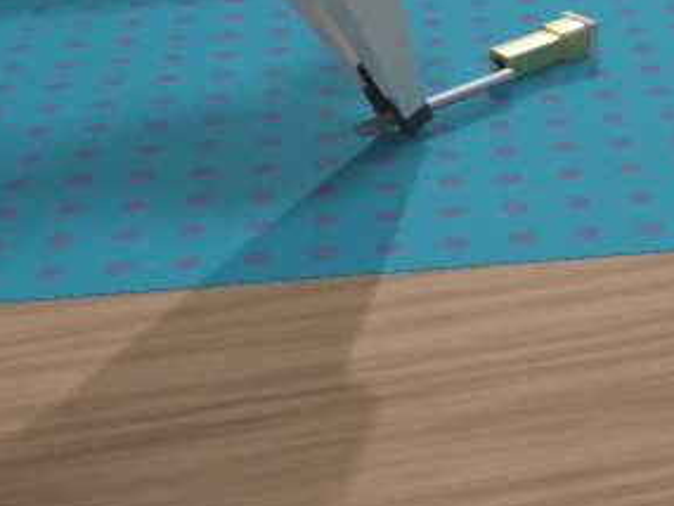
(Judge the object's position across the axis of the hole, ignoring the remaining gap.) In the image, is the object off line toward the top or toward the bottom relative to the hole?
Toward the bottom
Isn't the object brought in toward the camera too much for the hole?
Yes
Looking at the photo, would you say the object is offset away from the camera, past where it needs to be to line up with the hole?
No
